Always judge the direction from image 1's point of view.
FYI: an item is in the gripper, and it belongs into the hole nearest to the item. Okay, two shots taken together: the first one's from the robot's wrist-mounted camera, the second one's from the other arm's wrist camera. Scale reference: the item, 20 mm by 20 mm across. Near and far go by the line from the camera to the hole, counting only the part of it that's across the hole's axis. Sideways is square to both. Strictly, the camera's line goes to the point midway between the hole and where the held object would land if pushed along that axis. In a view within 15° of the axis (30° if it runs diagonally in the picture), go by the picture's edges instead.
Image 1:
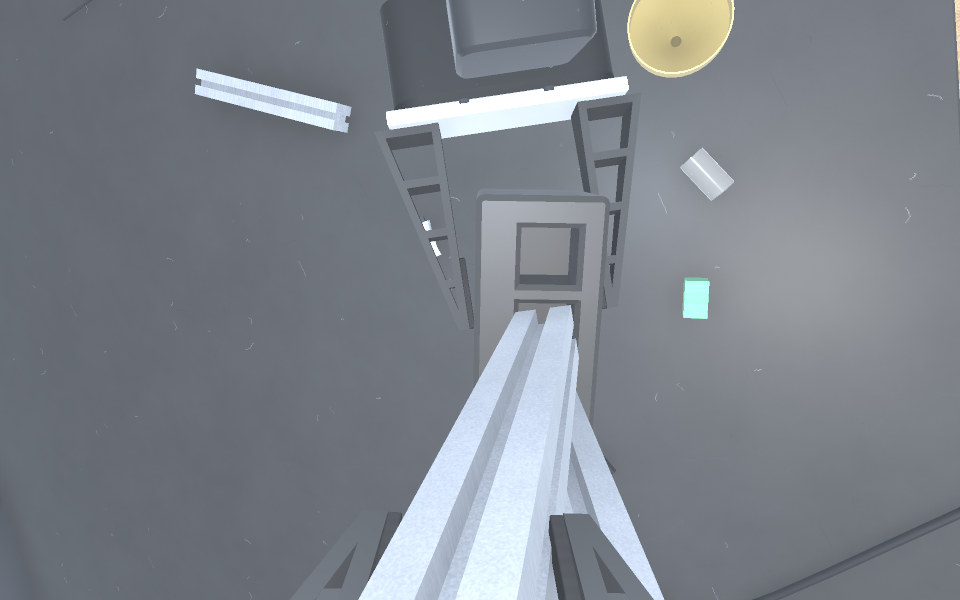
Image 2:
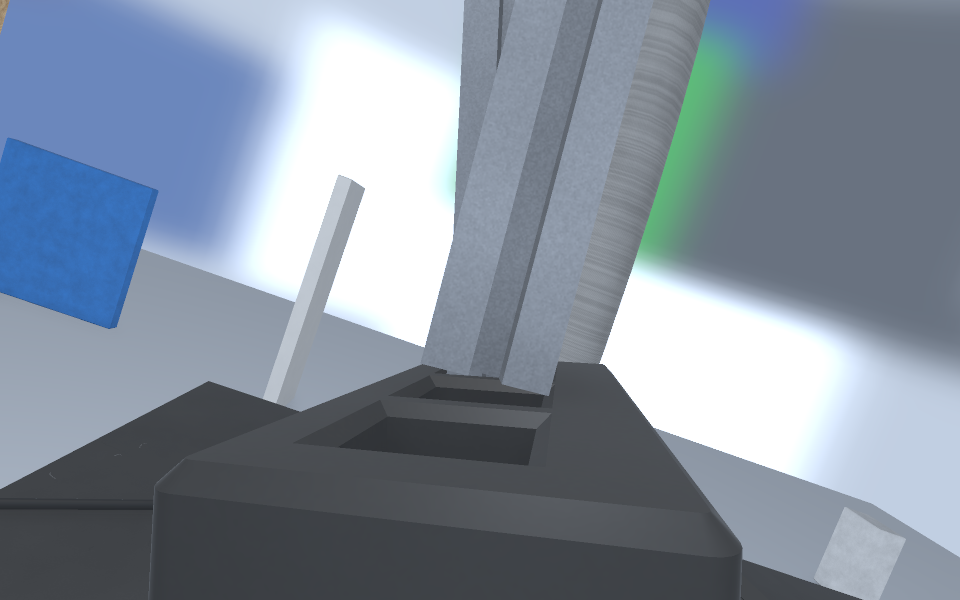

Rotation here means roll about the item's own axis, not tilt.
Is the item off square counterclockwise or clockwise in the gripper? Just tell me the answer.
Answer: counterclockwise
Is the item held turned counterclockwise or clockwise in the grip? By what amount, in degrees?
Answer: counterclockwise, 12°
